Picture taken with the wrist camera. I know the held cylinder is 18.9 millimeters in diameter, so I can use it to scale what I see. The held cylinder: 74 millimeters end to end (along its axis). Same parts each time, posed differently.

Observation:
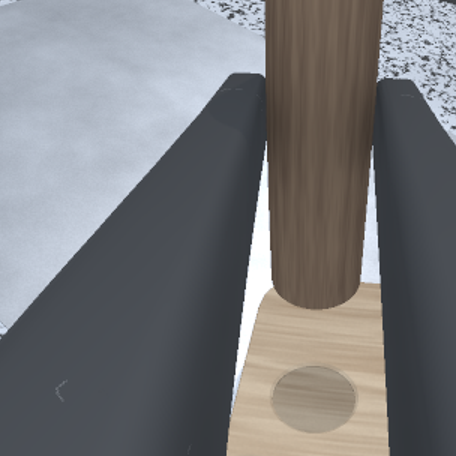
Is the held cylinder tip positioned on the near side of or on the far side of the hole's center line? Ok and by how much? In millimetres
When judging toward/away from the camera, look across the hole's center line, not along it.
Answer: 0.0 mm
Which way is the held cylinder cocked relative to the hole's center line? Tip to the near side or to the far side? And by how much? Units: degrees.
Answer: 0 degrees
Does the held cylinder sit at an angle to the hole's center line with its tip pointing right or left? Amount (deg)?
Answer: 0 degrees
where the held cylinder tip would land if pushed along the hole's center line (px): (314, 396)
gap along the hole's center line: 44.1 mm

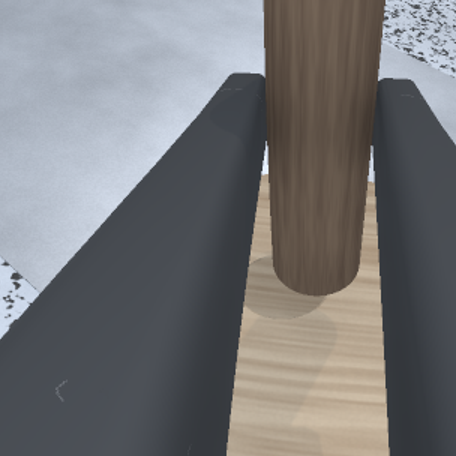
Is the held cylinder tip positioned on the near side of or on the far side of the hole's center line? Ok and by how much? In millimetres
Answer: 7.1 mm to the near side
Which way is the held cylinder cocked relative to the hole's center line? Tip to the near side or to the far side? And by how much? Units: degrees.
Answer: 7 degrees to the far side
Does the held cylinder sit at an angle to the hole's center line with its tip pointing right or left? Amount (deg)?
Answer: 0 degrees
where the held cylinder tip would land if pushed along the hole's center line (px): (315, 304)
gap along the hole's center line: 12.5 mm

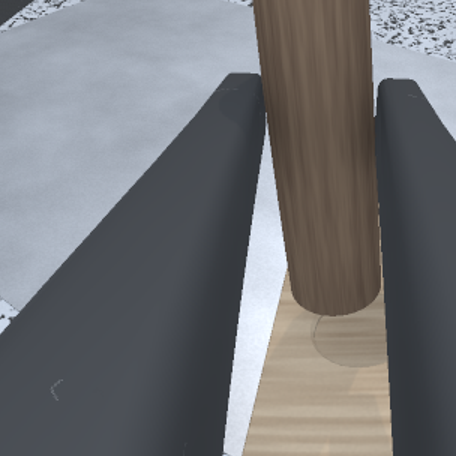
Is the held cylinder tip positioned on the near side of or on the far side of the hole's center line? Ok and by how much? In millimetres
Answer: 4.8 mm to the far side
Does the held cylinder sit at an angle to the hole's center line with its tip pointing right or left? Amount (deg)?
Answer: 5 degrees left
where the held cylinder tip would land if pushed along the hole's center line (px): (341, 314)
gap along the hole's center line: 7.0 mm

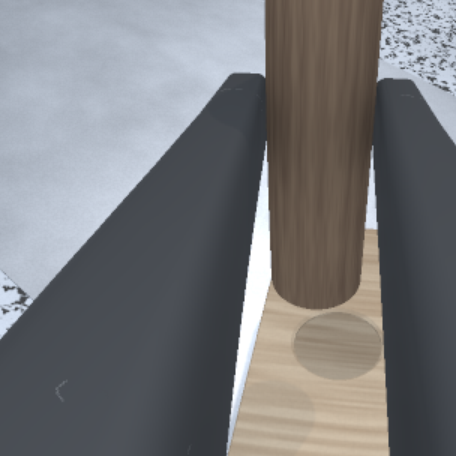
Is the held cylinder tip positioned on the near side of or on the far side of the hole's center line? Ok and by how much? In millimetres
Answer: 4.8 mm to the near side
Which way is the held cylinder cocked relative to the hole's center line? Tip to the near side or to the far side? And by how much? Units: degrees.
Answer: 0 degrees
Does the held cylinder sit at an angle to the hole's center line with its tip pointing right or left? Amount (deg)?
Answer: 0 degrees
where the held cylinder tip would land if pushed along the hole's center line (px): (314, 356)
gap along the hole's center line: 26.3 mm

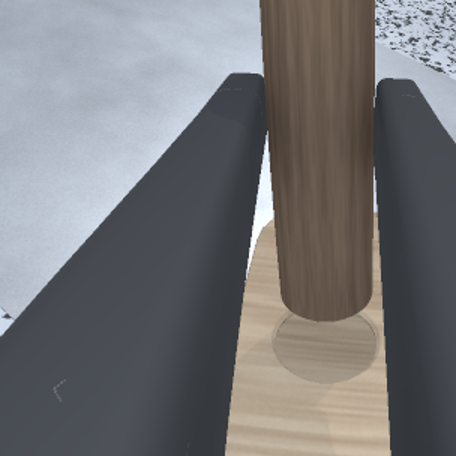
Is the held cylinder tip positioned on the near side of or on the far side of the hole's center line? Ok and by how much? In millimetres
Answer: 3.5 mm to the far side
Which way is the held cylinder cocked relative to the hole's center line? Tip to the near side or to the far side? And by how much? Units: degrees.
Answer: 7 degrees to the near side
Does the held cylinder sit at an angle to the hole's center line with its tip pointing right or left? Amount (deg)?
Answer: 3 degrees right
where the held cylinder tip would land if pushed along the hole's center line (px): (325, 327)
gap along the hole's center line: 9.5 mm

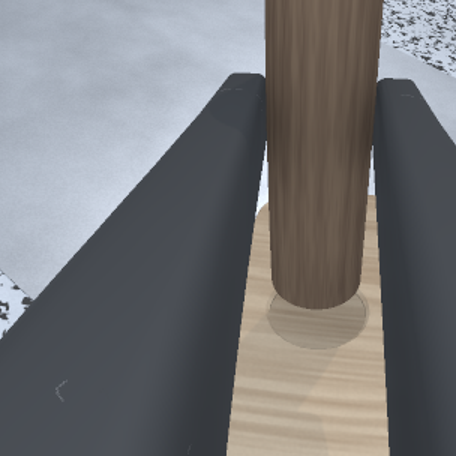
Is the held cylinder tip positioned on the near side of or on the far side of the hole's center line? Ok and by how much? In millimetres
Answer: 1.0 mm to the near side
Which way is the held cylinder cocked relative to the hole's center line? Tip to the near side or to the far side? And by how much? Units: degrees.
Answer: 1 degree to the far side
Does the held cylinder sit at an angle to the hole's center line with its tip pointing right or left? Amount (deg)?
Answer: 0 degrees
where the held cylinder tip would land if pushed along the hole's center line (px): (315, 312)
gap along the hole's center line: 9.6 mm

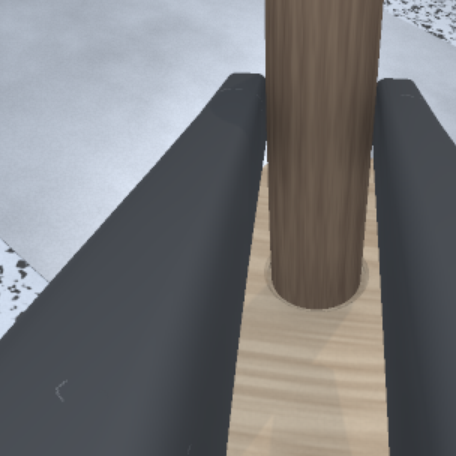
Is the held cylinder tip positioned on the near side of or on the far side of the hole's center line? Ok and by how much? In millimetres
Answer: 4.9 mm to the near side
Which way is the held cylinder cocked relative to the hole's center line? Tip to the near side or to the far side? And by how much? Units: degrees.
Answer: 2 degrees to the near side
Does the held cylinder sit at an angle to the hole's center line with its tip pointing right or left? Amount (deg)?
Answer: 1 degree right
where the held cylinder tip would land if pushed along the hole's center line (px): (315, 287)
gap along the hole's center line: 1.6 mm
